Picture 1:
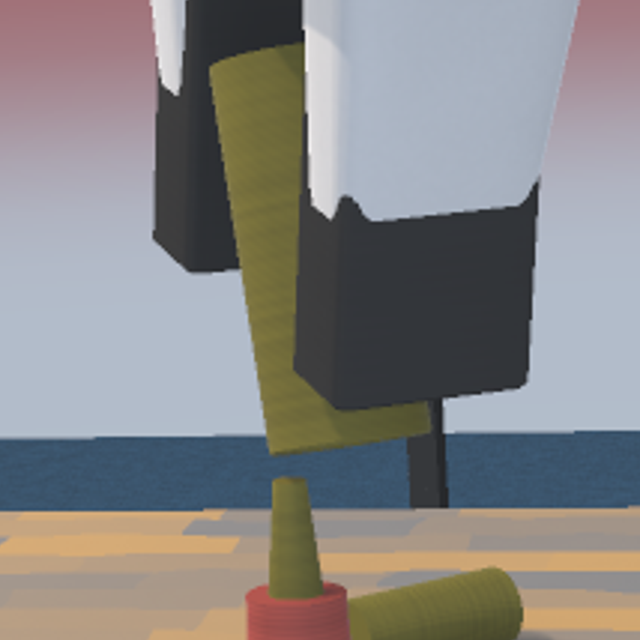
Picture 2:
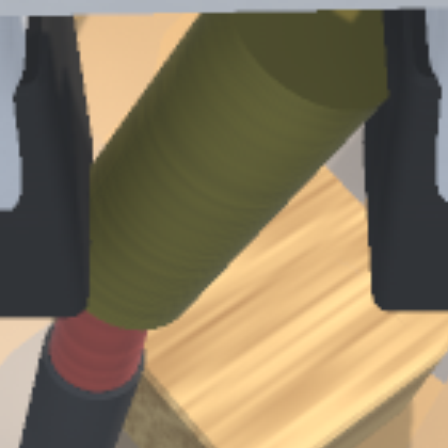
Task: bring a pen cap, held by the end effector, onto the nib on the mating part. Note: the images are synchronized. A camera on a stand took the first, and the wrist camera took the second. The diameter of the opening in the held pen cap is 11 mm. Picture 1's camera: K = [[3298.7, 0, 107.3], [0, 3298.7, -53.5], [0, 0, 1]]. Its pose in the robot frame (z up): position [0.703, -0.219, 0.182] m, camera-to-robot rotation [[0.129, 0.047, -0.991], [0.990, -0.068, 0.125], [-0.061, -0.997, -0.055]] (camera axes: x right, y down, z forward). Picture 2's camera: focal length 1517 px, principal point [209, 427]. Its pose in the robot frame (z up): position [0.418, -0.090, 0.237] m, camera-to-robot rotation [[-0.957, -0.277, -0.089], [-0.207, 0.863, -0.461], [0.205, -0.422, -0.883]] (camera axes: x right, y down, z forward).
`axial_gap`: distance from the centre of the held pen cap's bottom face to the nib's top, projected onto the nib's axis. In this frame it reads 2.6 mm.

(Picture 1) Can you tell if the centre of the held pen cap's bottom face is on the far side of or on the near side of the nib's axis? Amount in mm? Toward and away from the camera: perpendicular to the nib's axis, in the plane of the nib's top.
1.1 mm to the far side
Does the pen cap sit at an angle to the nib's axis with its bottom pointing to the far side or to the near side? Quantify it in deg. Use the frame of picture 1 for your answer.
13° to the near side
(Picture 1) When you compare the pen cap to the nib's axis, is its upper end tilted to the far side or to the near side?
far side
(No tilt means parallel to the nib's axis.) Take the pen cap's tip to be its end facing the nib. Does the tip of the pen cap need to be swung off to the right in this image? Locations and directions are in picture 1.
No.
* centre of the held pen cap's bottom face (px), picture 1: [351, 444]
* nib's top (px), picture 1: [289, 480]
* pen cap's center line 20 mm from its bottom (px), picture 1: [315, 222]
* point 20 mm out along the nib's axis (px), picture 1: [276, 256]
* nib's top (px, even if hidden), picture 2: [132, 224]
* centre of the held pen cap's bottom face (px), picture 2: [123, 259]
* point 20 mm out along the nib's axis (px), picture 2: [171, 92]
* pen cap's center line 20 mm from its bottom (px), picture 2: [222, 139]
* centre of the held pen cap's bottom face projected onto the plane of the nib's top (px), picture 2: [118, 274]
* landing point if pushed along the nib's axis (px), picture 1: [352, 474]
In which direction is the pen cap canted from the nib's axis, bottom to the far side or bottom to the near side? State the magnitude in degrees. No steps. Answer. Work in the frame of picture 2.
4° to the near side
